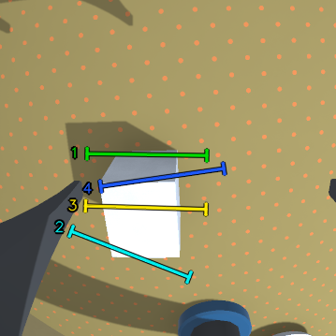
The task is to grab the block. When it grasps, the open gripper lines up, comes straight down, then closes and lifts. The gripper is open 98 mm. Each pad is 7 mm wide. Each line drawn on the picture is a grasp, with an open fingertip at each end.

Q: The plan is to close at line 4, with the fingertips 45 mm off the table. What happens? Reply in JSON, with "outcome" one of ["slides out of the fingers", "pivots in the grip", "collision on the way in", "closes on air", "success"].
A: {"outcome": "success"}
